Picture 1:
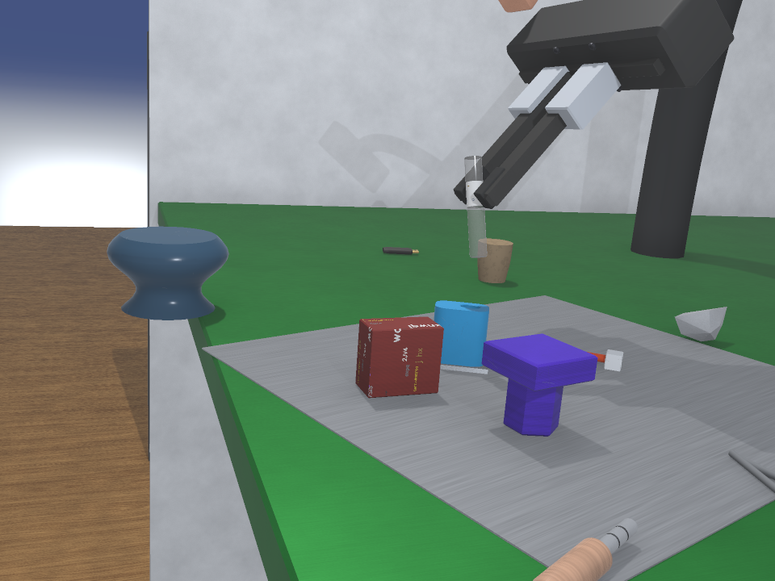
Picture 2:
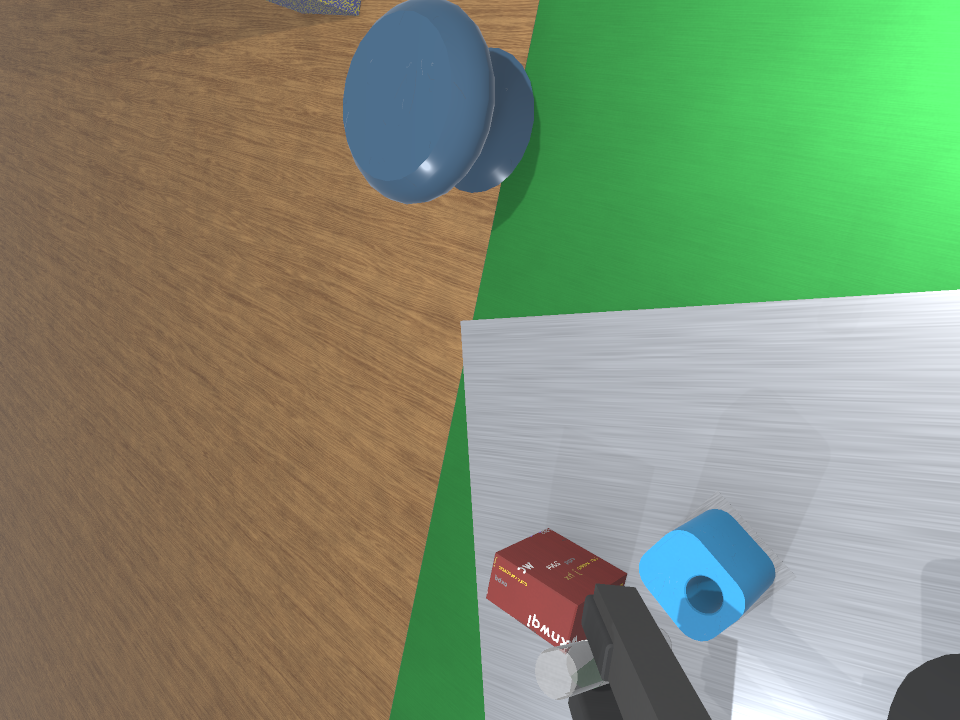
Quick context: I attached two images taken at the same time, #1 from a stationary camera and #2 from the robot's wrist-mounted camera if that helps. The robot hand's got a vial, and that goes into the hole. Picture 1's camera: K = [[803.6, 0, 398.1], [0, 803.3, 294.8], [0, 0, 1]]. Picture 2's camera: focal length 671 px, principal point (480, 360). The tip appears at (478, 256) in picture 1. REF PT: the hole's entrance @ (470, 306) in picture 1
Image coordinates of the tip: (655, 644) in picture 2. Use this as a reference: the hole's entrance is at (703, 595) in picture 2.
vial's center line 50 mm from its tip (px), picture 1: (473, 175)
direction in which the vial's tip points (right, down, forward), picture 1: [0.05, 1.00, -0.06]
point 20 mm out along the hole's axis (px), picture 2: (679, 615)
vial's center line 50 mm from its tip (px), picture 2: (578, 666)
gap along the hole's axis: 31.8 mm
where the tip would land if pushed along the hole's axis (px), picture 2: (695, 609)
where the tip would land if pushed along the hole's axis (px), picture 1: (473, 308)
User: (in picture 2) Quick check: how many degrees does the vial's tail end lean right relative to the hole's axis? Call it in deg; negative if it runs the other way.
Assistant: 2
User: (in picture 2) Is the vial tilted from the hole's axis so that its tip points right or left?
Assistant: left
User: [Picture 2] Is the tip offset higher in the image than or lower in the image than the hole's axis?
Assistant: lower
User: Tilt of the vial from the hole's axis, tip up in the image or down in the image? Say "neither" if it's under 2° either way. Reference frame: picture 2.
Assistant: down
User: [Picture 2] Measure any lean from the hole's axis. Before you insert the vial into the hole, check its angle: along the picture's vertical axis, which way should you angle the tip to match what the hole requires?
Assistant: Up
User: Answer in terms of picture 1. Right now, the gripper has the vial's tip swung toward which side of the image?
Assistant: Right
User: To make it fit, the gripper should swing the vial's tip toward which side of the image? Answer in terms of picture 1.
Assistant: Left
